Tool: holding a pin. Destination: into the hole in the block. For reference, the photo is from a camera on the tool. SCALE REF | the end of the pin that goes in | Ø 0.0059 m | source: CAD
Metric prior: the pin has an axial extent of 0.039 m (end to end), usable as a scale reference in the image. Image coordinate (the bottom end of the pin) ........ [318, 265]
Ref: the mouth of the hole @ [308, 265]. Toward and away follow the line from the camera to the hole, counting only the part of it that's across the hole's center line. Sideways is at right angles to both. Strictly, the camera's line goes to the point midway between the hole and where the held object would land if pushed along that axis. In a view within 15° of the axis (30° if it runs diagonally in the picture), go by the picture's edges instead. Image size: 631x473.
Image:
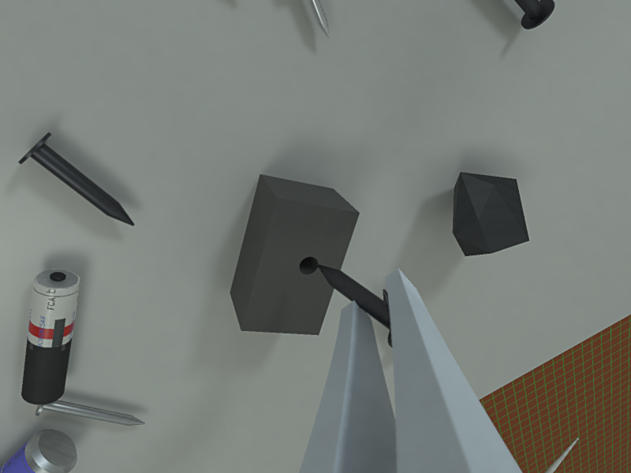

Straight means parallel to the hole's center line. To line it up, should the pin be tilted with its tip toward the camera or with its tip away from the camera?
Tilt it 15° with its tip away from the camera.
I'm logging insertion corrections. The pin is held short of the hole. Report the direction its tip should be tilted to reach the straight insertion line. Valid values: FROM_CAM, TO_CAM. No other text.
FROM_CAM
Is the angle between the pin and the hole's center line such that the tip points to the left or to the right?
left
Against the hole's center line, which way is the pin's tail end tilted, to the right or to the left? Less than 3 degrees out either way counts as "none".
right
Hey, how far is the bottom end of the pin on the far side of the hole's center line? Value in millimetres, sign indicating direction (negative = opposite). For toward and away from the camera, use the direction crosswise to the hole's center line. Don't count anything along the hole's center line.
-5.6
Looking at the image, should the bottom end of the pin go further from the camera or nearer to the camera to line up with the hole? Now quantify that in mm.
further, 5.6 mm
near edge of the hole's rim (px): [304, 258]
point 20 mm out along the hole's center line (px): [327, 294]
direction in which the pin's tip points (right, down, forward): [-0.63, -0.41, 0.66]
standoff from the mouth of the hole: 11.8 mm
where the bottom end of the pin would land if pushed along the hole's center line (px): [308, 250]
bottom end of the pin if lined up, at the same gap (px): [319, 281]
